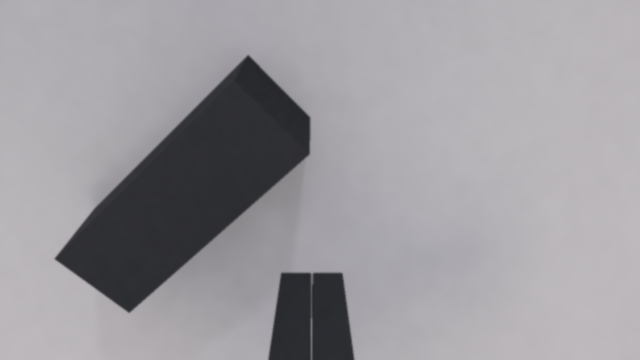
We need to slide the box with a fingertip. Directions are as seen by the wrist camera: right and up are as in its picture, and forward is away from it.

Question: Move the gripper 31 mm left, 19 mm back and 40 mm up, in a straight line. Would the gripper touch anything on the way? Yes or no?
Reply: Yes

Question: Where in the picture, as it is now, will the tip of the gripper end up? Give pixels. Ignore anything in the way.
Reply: (171, 124)
